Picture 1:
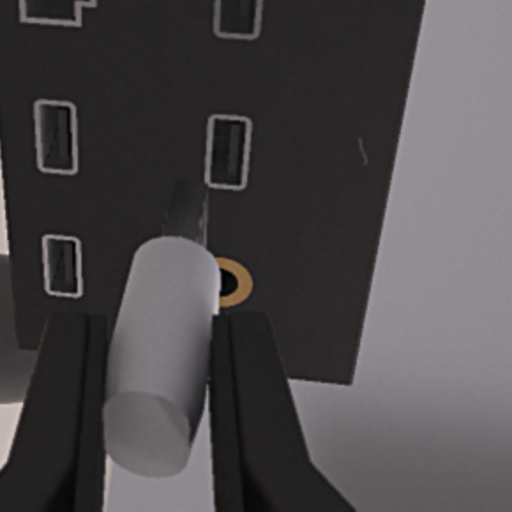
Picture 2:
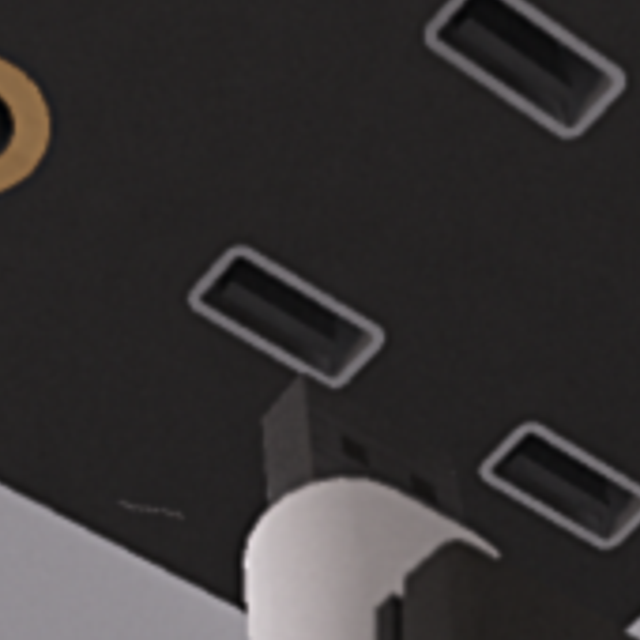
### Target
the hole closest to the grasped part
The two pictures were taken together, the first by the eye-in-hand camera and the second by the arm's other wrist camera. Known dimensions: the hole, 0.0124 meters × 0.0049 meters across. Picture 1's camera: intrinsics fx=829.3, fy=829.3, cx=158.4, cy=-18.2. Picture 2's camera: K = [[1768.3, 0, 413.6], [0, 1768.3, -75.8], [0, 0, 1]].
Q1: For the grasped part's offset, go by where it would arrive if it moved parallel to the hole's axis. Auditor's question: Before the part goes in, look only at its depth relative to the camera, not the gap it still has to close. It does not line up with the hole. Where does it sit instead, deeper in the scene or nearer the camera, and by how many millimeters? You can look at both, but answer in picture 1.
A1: Nearer the camera, 1.6 mm
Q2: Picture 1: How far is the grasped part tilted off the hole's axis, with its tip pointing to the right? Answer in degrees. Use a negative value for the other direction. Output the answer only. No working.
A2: 3.6
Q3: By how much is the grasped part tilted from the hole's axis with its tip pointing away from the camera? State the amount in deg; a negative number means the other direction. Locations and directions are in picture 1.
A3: -0.3
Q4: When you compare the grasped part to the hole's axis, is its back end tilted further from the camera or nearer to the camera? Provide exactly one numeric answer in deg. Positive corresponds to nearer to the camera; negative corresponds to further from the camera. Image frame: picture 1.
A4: -0.3
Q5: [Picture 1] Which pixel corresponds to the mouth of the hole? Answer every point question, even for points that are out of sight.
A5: (227, 152)
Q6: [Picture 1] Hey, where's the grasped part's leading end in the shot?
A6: (190, 214)
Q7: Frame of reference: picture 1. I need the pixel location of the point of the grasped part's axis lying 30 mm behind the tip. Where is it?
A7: (149, 418)
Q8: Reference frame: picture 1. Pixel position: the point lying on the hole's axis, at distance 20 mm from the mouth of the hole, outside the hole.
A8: (221, 250)
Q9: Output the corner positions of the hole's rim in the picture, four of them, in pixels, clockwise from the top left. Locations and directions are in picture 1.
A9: (213, 118), (246, 120), (241, 186), (209, 183)
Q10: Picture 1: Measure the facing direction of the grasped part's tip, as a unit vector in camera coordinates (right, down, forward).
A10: [0.17, -0.45, 0.87]
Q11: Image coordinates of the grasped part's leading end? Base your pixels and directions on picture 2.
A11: (357, 436)
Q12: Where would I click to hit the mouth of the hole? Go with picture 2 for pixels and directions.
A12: (287, 318)
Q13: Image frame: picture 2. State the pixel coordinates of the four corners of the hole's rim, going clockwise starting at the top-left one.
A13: (238, 252), (376, 336), (334, 381), (196, 299)
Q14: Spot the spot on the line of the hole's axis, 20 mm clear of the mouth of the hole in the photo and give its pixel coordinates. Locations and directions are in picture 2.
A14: (295, 518)
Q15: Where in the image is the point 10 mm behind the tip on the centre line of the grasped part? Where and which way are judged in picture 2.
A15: (374, 544)
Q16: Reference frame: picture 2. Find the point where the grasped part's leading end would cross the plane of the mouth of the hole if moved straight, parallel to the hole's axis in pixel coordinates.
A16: (344, 288)
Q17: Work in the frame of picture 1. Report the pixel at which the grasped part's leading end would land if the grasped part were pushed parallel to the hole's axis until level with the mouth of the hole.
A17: (198, 141)
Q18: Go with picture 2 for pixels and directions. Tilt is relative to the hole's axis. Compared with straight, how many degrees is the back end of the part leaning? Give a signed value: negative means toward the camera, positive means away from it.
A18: -2.8°
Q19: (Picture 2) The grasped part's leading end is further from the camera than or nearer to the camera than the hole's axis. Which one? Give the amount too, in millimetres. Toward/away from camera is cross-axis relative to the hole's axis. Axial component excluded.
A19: nearer, 2.2 mm
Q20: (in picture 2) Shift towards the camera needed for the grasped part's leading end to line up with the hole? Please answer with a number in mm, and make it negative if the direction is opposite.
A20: -2.2
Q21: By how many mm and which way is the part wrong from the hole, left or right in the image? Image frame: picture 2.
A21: 4.2 mm right
